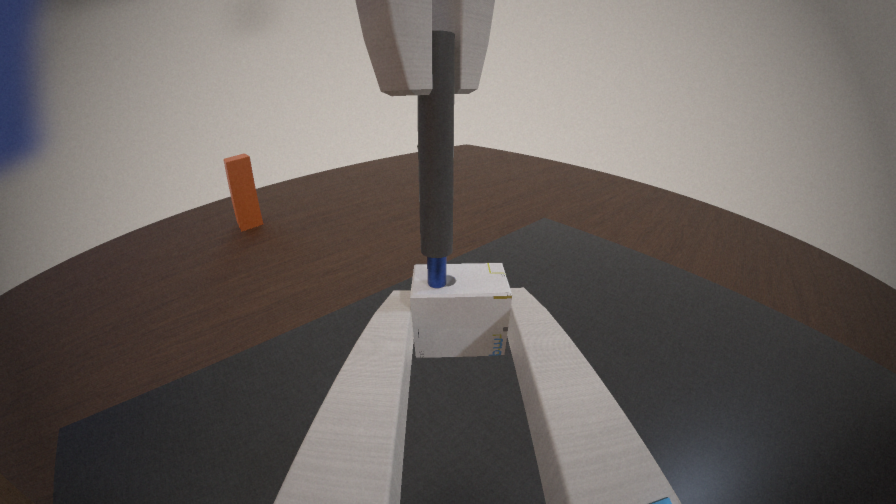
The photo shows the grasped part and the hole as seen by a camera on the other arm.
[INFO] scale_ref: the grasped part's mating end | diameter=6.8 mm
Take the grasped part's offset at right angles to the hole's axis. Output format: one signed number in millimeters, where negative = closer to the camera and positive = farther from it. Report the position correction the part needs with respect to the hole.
2

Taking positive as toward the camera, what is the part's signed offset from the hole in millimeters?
+2 mm

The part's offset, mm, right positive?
-3 mm
